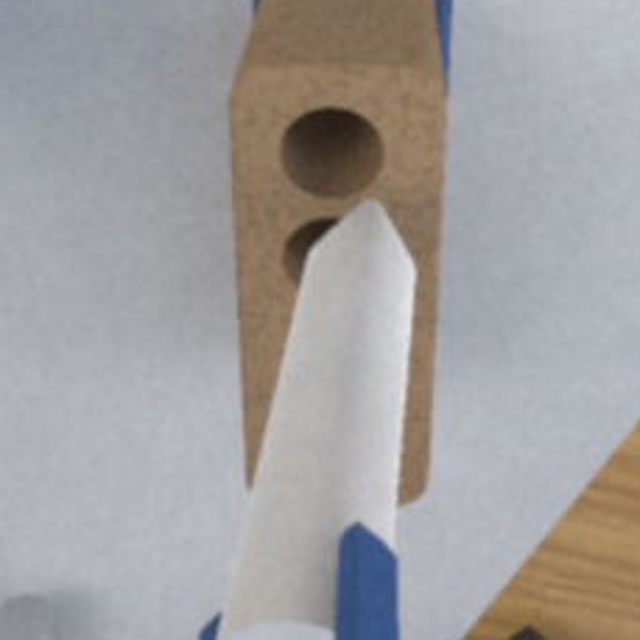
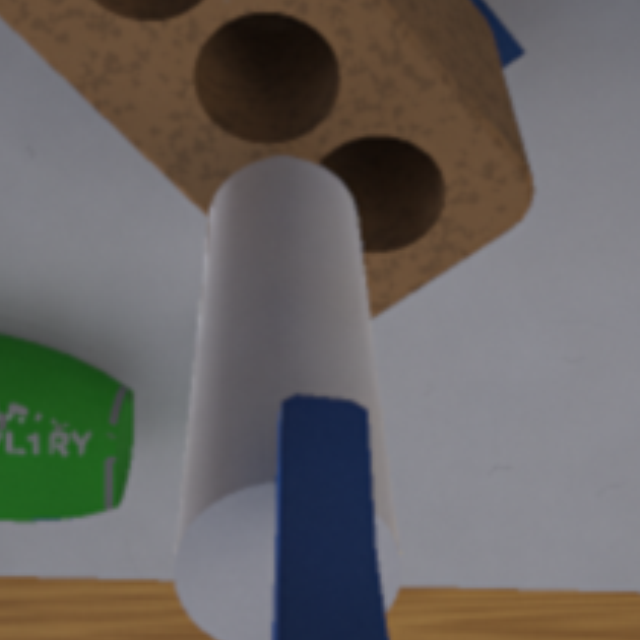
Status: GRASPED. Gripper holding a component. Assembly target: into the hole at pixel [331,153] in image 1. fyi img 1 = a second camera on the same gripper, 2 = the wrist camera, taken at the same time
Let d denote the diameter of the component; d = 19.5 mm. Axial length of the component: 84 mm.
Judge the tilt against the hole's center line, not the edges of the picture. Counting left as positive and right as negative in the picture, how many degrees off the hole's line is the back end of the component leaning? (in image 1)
4.8°
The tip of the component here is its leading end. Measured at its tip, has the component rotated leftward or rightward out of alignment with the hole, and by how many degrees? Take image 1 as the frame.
Rightward, 4.8°
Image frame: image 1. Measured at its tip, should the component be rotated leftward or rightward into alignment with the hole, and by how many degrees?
Leftward, 4.8°
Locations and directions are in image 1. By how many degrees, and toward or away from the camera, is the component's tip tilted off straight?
4.4 degrees, toward the camera.
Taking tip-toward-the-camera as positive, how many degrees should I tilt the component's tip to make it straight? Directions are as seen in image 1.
-4.4 degrees
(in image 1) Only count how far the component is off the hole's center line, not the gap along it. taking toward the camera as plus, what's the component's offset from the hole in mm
-11.8 mm
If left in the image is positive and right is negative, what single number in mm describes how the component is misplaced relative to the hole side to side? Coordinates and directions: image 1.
-8.0 mm
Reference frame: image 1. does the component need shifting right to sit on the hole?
no
